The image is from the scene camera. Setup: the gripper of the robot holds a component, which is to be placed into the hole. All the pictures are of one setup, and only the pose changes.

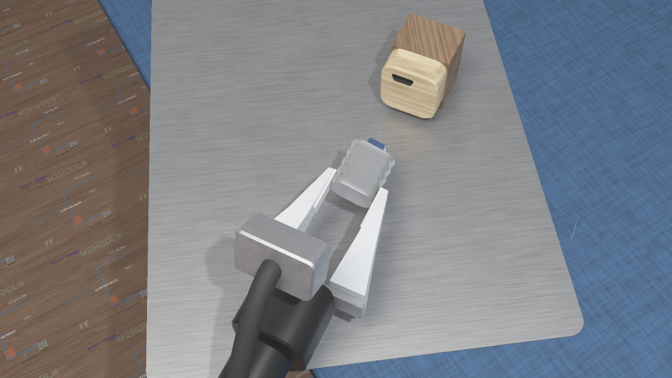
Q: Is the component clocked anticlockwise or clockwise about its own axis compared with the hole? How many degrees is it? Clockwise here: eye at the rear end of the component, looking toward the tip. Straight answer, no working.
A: clockwise, 14 degrees
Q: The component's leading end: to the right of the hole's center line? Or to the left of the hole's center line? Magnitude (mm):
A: right, 7.5 mm
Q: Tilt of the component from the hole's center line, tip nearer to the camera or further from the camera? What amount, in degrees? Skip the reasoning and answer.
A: 0 degrees
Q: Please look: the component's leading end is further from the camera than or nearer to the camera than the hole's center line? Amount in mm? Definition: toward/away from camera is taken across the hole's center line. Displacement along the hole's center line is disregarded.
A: nearer, 2.4 mm
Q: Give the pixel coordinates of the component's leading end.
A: (378, 143)
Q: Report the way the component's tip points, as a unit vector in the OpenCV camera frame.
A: [0.42, -0.78, 0.46]

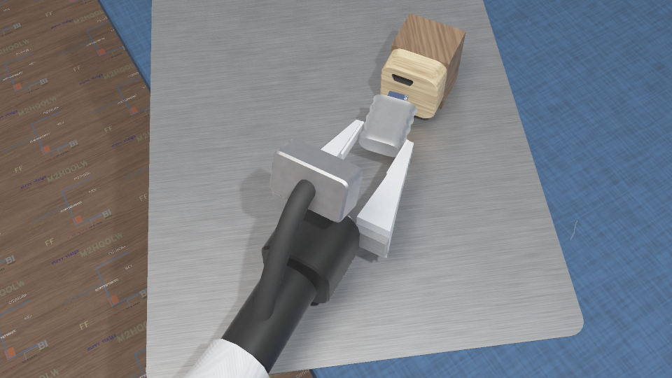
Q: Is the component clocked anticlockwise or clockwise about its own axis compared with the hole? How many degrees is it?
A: clockwise, 1 degree
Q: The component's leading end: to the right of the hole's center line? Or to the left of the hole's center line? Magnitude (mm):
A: right, 3.3 mm
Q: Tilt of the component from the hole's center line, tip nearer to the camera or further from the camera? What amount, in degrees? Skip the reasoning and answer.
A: nearer, 5 degrees
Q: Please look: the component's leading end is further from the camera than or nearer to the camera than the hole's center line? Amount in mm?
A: nearer, 1.1 mm
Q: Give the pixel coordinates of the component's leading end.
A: (398, 94)
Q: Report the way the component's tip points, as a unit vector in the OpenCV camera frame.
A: [0.33, -0.86, 0.38]

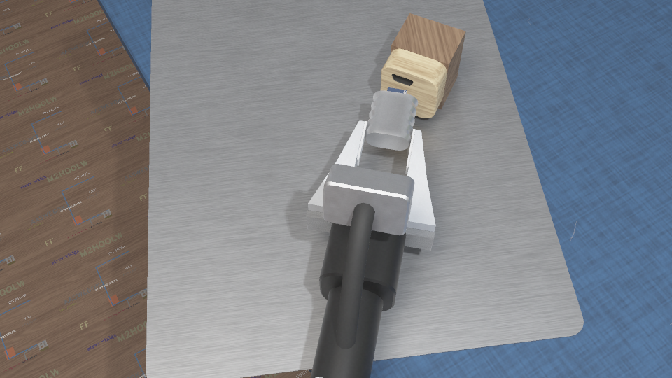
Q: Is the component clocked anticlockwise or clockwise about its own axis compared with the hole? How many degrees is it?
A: clockwise, 1 degree
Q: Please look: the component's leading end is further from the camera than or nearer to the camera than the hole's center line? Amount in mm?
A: further, 1.9 mm
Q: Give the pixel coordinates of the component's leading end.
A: (397, 90)
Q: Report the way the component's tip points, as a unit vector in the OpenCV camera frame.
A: [0.20, -0.85, 0.49]

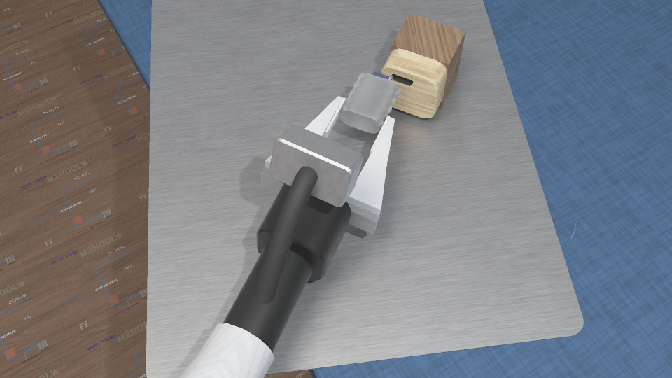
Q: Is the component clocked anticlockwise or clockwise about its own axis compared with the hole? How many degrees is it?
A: 0 degrees
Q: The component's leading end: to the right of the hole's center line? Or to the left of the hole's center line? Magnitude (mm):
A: left, 15.8 mm
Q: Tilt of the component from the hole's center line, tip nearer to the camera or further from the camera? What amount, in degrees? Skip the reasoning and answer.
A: further, 1 degree
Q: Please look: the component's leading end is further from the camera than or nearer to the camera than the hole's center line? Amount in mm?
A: further, 6.1 mm
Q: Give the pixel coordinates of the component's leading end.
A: (383, 76)
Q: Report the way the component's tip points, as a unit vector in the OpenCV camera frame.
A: [0.40, -0.78, 0.48]

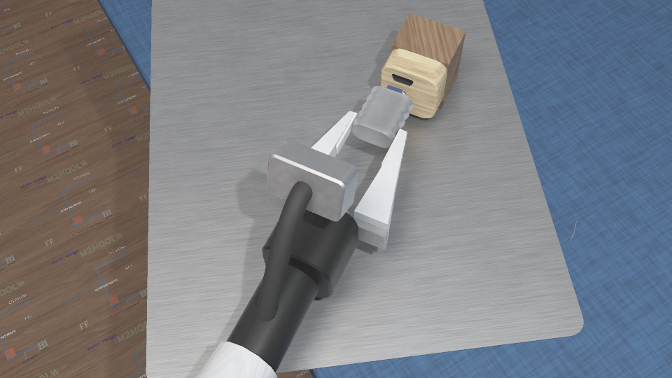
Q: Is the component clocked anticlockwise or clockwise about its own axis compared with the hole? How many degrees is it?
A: 0 degrees
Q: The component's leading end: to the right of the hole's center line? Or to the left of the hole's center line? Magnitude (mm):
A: 0.0 mm
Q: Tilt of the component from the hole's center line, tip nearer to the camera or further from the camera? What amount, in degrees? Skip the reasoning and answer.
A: 0 degrees
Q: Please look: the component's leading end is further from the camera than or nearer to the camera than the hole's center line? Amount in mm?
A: 0.0 mm
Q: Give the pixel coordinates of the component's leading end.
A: (397, 89)
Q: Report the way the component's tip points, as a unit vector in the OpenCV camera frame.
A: [0.43, -0.78, 0.46]

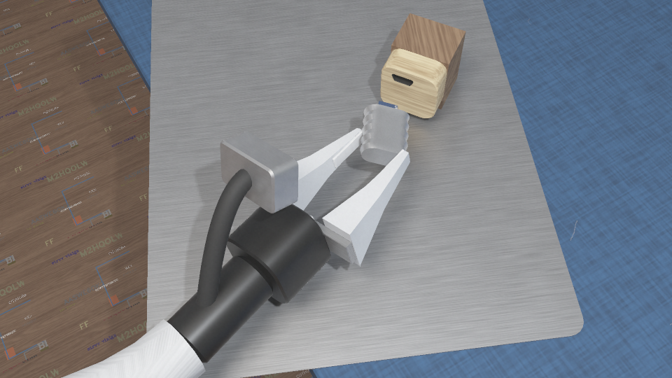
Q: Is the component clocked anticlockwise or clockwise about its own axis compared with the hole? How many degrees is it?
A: clockwise, 17 degrees
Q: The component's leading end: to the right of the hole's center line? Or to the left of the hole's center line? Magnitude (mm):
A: left, 1.1 mm
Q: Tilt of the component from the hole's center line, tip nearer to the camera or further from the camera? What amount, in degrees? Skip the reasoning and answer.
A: further, 6 degrees
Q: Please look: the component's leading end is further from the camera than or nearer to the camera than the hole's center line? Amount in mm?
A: nearer, 1.3 mm
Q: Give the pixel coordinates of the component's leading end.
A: (387, 104)
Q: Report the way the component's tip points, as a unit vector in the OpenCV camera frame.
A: [0.10, -0.85, 0.51]

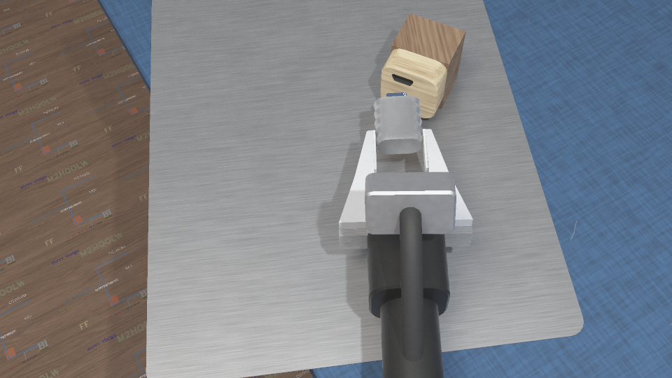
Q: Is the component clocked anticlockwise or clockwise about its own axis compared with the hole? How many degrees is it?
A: anticlockwise, 3 degrees
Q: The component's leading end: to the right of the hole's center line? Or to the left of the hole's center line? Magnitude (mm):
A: right, 1.5 mm
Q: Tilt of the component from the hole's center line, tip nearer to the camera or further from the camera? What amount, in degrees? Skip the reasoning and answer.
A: further, 8 degrees
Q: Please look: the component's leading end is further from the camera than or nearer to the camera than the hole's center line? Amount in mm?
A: nearer, 5.3 mm
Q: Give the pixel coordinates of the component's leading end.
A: (396, 94)
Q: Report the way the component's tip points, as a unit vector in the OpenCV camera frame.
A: [0.00, -0.85, 0.53]

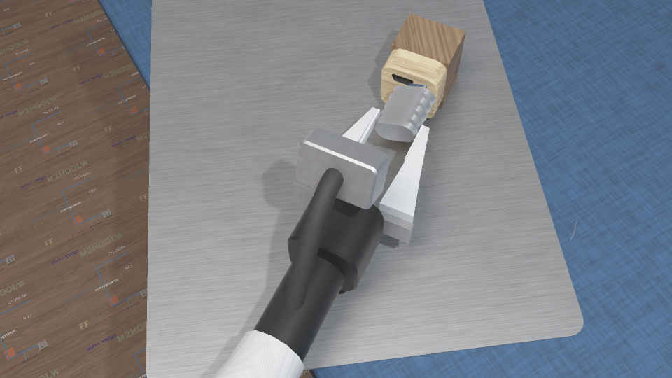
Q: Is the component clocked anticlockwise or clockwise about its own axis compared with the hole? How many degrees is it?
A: anticlockwise, 21 degrees
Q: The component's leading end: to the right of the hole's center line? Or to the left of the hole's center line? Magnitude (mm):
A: right, 14.9 mm
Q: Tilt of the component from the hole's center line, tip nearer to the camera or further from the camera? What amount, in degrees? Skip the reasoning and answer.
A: 0 degrees
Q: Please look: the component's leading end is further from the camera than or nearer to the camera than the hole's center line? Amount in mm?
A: nearer, 3.6 mm
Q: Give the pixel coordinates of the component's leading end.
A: (418, 86)
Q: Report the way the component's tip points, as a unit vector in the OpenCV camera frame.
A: [0.43, -0.78, 0.46]
